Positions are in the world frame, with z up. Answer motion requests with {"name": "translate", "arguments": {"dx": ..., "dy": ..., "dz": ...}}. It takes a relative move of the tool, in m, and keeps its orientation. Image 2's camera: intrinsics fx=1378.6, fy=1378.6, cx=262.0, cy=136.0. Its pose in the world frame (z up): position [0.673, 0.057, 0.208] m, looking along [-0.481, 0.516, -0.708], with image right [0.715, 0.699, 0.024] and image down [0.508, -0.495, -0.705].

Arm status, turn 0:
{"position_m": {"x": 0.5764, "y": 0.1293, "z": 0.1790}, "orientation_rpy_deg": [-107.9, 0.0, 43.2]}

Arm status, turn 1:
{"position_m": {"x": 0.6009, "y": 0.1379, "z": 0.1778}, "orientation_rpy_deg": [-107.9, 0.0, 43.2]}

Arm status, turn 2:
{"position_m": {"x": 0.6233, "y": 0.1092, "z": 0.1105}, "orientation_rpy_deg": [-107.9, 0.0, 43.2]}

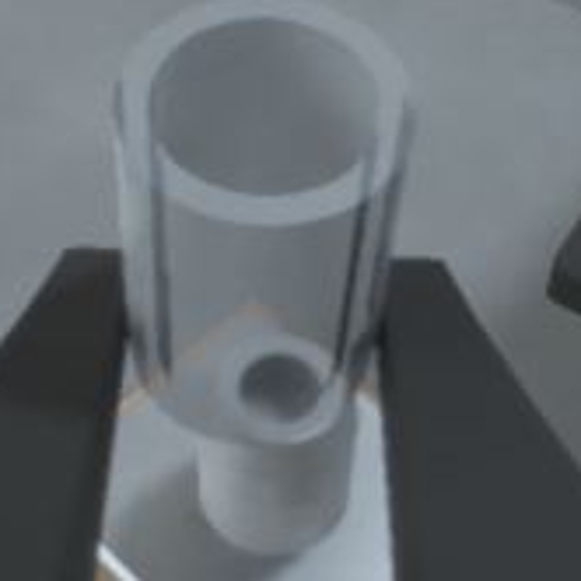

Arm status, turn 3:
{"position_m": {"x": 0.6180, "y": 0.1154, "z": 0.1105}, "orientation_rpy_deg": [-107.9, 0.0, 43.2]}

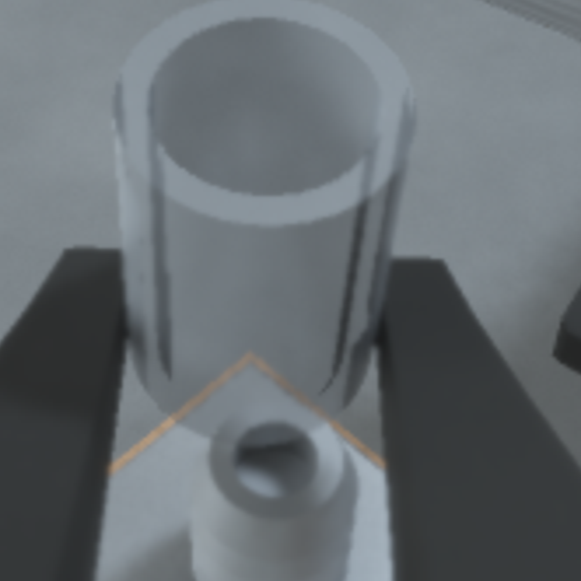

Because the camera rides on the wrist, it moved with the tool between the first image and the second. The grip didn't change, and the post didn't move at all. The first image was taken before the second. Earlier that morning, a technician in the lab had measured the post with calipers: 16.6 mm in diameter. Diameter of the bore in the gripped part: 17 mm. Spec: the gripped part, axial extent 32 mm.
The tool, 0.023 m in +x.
{"name": "translate", "arguments": {"dx": 0.0230, "dy": 0.0000, "dz": 0.0000}}
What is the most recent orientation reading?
[-107.9, 0.0, 43.2]
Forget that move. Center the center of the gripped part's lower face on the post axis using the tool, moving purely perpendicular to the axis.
{"name": "translate", "arguments": {"dx": 0.0045, "dy": -0.0008, "dz": 0.0000}}
